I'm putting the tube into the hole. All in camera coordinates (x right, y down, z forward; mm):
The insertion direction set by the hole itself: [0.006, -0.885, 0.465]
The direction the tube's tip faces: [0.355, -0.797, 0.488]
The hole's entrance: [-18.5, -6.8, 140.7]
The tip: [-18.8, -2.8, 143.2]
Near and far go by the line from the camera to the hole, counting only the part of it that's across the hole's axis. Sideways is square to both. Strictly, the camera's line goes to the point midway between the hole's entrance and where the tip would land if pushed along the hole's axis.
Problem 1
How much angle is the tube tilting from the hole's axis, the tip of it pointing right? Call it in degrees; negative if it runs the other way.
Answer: 21

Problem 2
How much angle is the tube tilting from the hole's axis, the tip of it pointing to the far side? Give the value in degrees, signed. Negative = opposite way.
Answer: 0

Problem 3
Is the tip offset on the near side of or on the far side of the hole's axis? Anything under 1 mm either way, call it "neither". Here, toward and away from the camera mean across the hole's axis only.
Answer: far side
